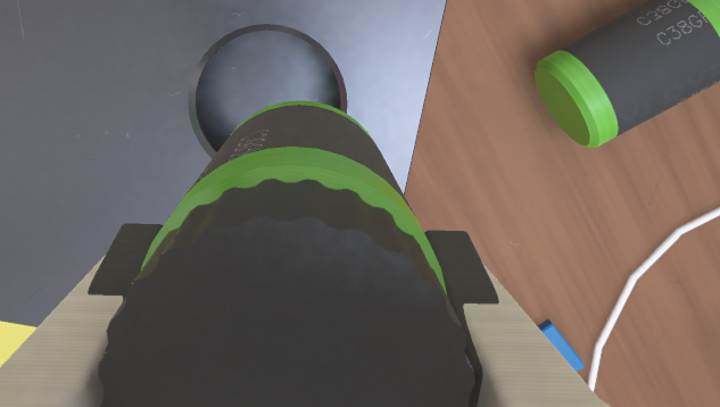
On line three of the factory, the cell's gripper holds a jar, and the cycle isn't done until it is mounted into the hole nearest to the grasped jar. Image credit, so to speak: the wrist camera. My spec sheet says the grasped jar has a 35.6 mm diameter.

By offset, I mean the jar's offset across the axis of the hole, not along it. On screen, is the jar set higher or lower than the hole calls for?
lower
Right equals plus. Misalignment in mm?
11 mm
